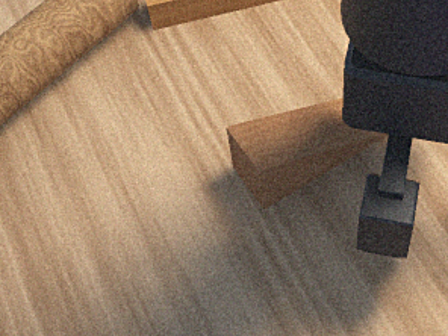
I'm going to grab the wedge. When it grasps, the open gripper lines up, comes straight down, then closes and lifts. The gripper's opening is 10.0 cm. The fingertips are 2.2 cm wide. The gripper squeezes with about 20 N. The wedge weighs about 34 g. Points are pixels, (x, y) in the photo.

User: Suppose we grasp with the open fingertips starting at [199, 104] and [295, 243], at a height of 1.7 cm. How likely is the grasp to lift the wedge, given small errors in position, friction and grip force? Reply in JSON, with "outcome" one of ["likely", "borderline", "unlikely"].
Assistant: {"outcome": "likely"}
